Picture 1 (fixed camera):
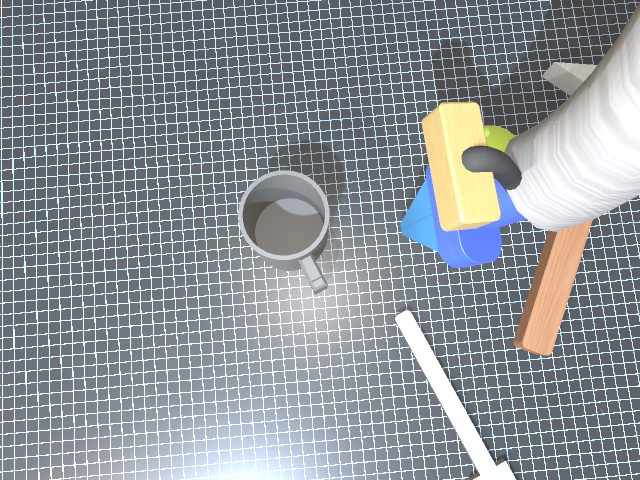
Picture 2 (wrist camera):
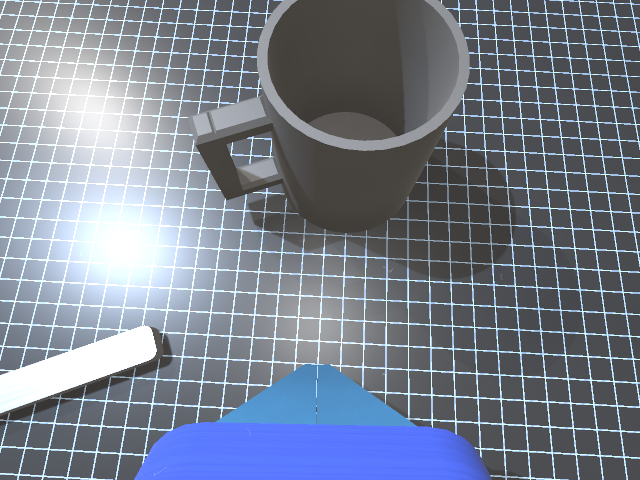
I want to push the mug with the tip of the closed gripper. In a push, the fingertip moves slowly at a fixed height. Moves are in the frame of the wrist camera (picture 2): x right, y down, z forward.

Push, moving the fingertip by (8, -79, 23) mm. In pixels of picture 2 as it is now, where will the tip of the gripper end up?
(335, 184)

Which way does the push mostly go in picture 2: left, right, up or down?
up

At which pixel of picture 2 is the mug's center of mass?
(338, 136)

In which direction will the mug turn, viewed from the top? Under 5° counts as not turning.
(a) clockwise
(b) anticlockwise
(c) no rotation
c
